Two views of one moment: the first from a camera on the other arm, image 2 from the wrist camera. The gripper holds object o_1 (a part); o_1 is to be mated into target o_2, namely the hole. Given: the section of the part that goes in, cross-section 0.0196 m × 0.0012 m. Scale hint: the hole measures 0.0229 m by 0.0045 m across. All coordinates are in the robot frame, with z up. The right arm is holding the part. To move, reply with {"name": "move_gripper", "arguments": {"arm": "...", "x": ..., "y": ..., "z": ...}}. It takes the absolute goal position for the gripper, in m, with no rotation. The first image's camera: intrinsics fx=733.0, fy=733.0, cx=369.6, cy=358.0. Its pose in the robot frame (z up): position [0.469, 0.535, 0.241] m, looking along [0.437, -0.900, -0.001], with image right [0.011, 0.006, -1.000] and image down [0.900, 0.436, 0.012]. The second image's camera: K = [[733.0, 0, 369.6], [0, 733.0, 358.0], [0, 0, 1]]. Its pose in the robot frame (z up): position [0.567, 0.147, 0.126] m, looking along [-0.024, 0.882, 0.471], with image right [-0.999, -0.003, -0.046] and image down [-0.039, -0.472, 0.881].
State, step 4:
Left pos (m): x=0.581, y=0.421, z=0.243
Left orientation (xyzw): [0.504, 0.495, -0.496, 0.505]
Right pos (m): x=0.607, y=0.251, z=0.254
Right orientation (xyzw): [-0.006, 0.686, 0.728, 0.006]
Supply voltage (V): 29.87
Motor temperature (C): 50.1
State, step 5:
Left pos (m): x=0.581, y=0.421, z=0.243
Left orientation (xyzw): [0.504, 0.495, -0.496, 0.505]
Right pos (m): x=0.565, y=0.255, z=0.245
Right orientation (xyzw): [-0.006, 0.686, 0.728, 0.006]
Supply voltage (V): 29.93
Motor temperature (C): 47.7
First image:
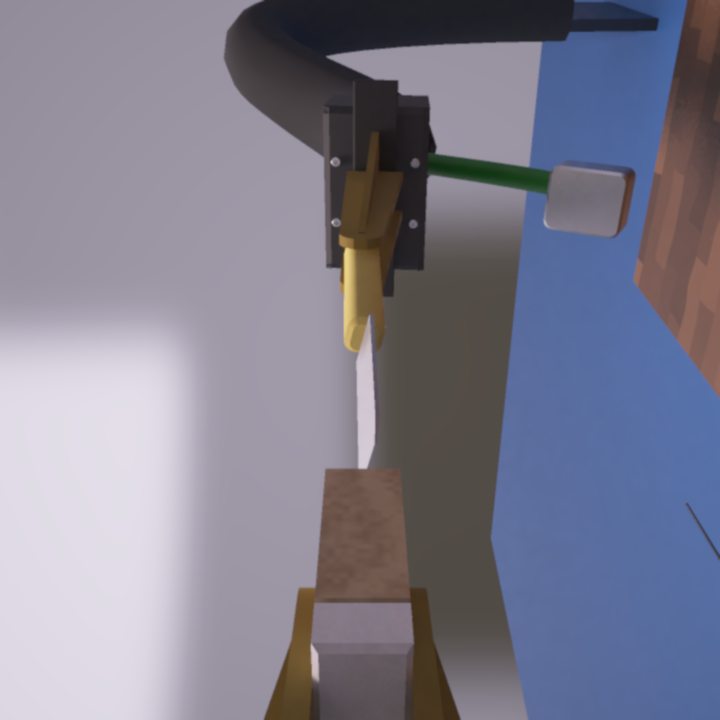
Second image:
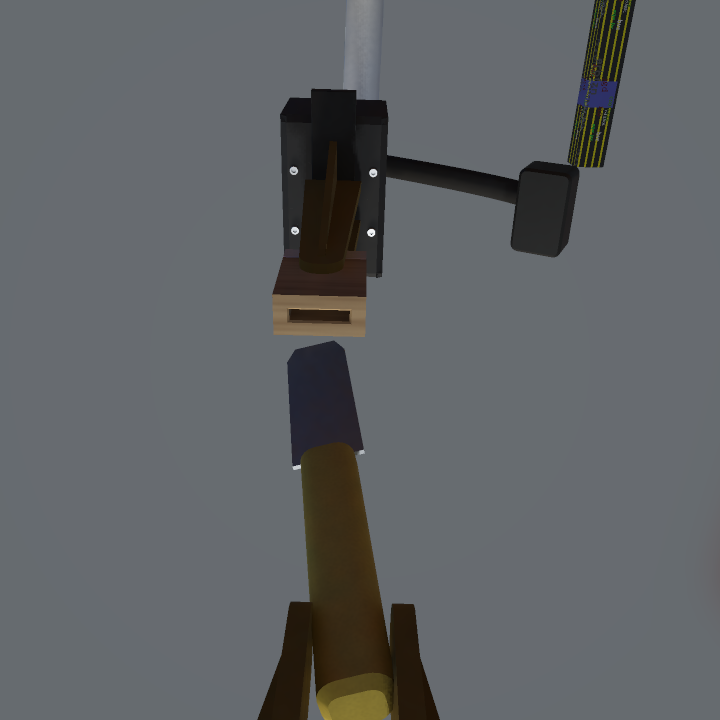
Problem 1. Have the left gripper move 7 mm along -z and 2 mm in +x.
{"name": "move_gripper", "arguments": {"arm": "left", "x": 0.583, "y": 0.421, "z": 0.236}}
